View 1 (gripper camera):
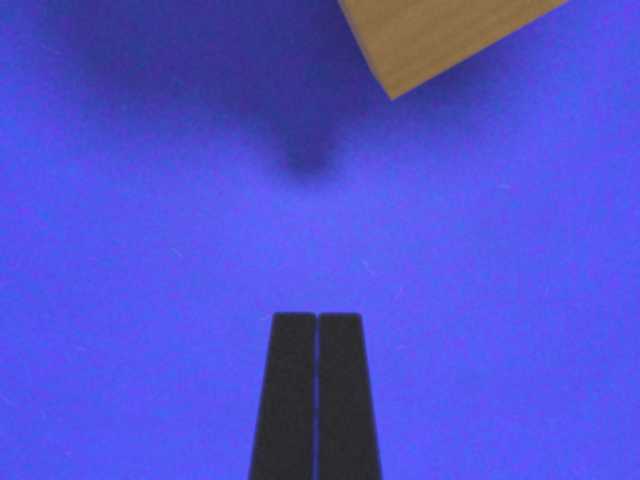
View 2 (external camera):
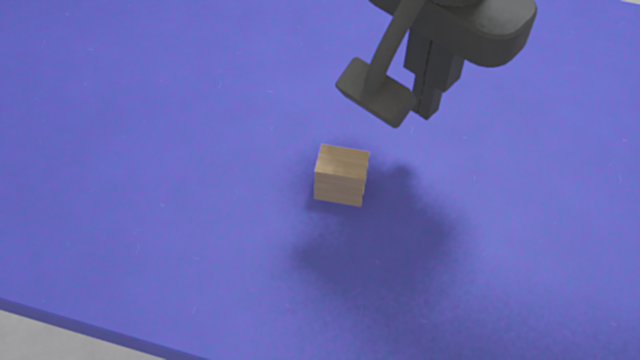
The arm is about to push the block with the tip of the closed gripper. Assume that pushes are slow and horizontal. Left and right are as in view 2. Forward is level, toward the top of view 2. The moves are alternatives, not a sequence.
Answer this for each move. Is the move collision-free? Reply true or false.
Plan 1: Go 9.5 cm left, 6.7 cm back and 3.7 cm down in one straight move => false
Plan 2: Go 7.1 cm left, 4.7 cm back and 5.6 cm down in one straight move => false
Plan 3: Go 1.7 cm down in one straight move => true
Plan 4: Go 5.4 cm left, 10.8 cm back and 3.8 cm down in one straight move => true
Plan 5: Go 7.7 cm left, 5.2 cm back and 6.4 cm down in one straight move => false
